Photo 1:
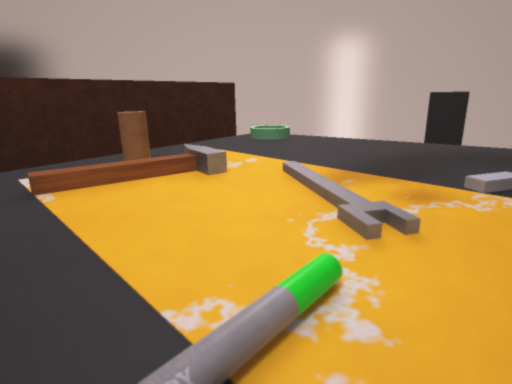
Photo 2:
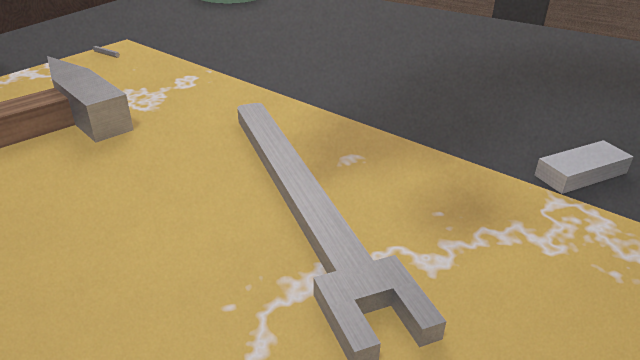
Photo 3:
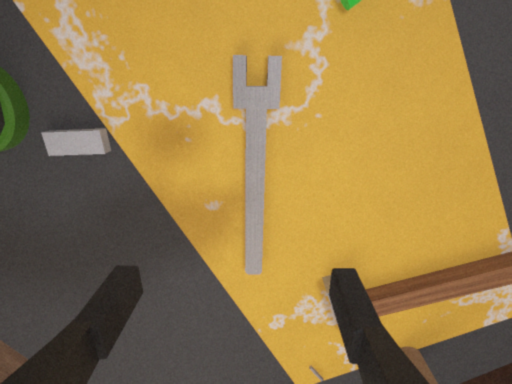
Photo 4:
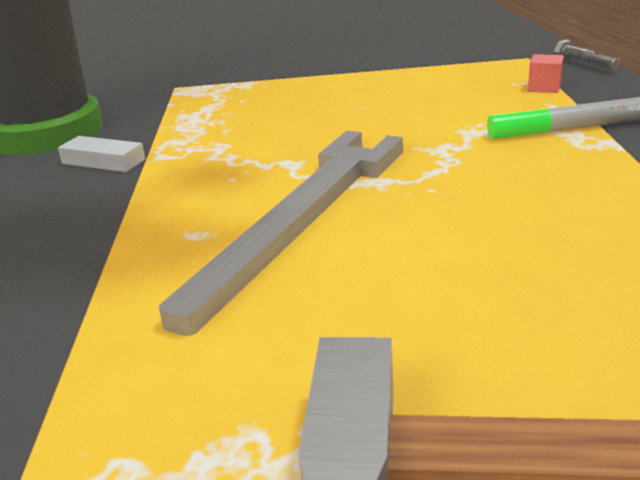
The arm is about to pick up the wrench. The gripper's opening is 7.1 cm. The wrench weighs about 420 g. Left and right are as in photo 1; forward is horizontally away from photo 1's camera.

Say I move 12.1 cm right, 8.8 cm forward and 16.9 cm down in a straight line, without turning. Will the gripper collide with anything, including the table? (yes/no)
no
